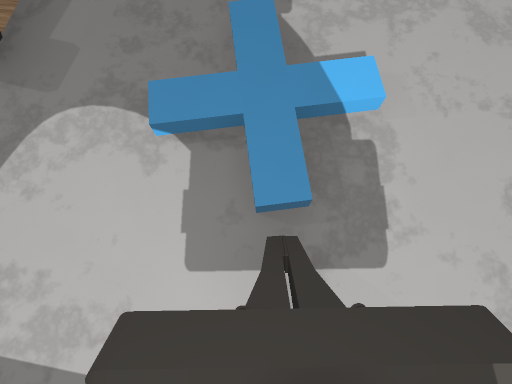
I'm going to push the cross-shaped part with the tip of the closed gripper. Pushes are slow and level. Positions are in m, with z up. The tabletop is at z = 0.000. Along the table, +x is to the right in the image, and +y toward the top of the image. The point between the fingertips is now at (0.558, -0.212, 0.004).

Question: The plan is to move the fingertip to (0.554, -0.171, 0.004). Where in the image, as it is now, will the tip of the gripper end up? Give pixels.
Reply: (272, 169)

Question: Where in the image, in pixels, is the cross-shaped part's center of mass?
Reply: (265, 95)

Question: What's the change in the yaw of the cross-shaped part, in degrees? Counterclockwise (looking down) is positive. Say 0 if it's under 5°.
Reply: 0

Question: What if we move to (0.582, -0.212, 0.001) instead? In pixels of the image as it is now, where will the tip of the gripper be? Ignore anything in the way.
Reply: (326, 244)
